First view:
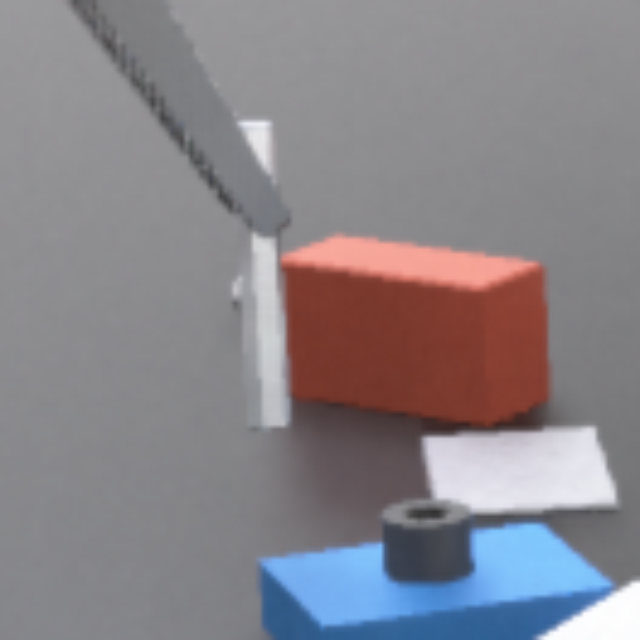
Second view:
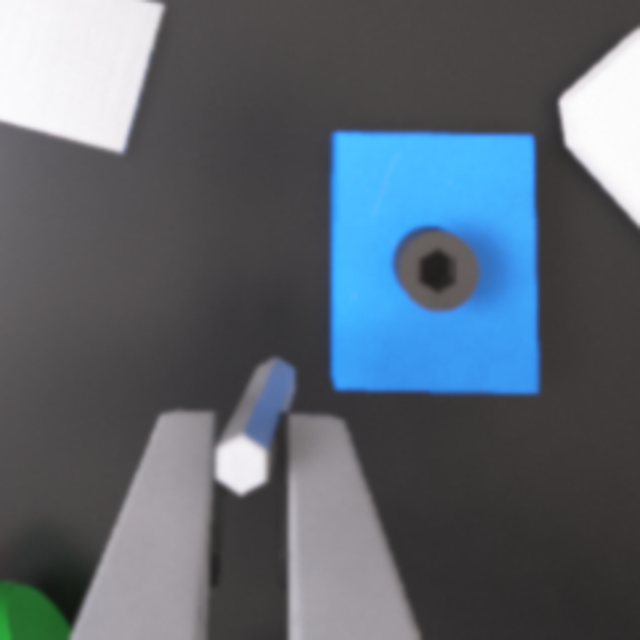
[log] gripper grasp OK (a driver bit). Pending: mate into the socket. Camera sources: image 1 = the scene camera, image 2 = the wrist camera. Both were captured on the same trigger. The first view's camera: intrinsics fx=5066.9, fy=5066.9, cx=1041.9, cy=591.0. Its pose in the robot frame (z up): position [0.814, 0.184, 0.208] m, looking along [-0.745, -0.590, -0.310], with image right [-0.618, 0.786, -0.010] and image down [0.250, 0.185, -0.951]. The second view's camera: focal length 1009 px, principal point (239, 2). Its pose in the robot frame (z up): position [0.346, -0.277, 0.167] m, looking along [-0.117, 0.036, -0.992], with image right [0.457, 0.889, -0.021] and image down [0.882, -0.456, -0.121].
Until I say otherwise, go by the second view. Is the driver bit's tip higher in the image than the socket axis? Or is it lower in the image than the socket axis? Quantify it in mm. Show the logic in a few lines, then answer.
Leading end at (276, 378), socket at (439, 271)
Gap along the axis ≈ 7.0 mm
Pushed straight in, it lands at (275, 366)
Its miss has a component of 95.7 px down in the image
Scale that way ≈ 7.16 px/mm
Offset = 95.7 / 7.16 = 13.4 mm
Final answer: Lower, 13.4 mm
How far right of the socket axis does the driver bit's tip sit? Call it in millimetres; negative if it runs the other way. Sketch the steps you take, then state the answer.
Leading end at (276, 378), socket at (439, 271)
Gap along the axis ≈ 7.0 mm
Pushed straight in, it lands at (275, 366)
Its miss has a component of 164.8 px left
Scale that way ≈ 6.96 px/mm
Offset = 164.8 / 6.96 = 23.7 mm
Final answer: -23.7
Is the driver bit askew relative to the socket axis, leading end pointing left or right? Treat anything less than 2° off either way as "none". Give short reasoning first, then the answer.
Leading end at (276, 378)
30 mm back along its center line: (252, 438)
If it were straight, that would be at (280, 448)
The difference has a component of 28.5 px left
At about 9.33 px/mm, that's 28.5 / 9.33 = 3.1 mm
Its tail end leans asin(3.1 / 30) = 6° that way, so its leading end points right
Final answer: Right
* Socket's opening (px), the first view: (426, 512)
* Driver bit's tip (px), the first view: (269, 427)
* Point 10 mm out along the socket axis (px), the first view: (422, 437)
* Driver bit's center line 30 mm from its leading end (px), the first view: (256, 199)
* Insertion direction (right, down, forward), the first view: [0.01, 0.95, 0.31]
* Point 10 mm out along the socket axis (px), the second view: (452, 282)
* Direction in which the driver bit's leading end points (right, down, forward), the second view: [0.12, 0.15, 0.98]
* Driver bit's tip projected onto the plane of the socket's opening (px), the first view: (272, 478)
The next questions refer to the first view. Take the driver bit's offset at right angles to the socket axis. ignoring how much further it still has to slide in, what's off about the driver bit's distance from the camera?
it's too far
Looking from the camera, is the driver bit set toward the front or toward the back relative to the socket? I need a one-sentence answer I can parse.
It is set toward the back.
